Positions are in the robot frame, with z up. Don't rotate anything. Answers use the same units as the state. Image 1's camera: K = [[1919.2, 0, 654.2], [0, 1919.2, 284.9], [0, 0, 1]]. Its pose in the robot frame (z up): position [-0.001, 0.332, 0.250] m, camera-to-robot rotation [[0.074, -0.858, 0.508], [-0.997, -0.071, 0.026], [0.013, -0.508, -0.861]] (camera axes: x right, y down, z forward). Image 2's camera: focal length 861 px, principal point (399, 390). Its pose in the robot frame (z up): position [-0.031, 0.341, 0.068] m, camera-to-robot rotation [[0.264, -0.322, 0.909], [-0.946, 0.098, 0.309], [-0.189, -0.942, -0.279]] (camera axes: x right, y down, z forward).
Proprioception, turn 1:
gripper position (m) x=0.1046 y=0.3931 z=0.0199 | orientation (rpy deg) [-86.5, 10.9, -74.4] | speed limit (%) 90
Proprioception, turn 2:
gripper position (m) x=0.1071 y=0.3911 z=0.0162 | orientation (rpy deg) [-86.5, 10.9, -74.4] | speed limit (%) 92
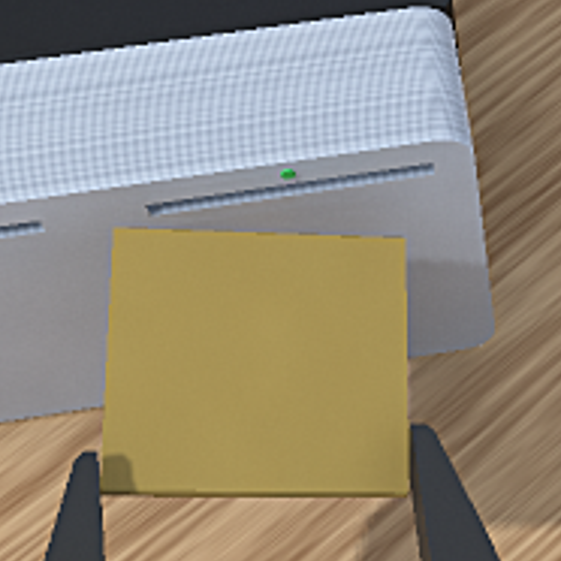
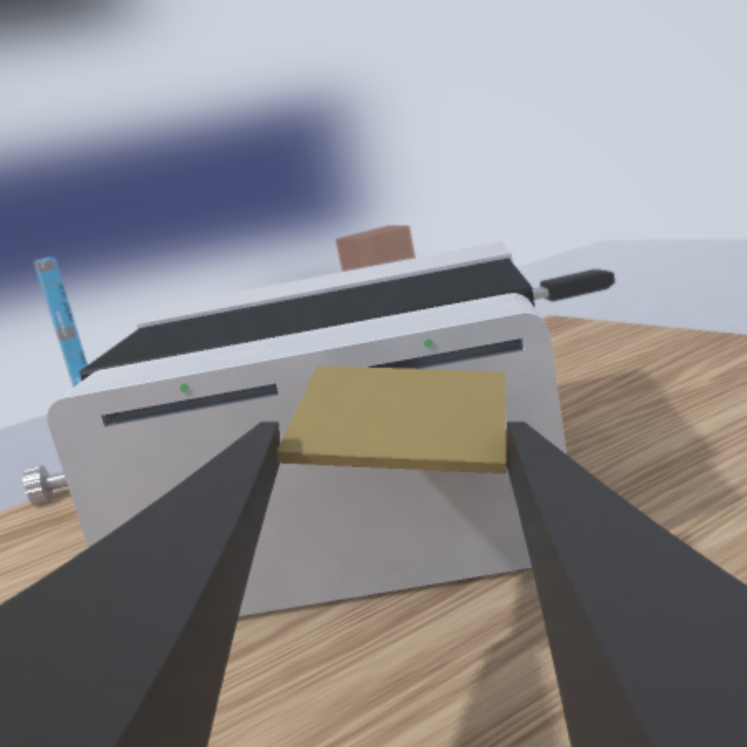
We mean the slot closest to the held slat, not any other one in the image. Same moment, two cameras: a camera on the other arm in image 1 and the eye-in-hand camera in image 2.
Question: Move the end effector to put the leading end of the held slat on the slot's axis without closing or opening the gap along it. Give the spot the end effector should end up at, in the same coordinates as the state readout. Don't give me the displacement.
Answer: x=0.1084 y=0.3863 z=0.0162
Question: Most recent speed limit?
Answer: 92%
